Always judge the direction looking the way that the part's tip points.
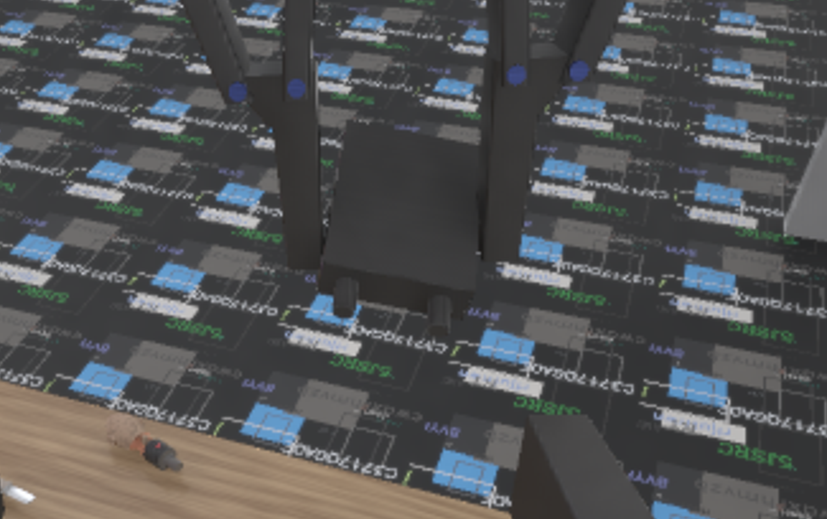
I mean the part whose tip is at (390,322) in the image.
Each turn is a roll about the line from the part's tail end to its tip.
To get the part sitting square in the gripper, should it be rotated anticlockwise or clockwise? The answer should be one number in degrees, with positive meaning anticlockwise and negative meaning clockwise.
-11

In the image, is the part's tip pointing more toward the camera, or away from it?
toward
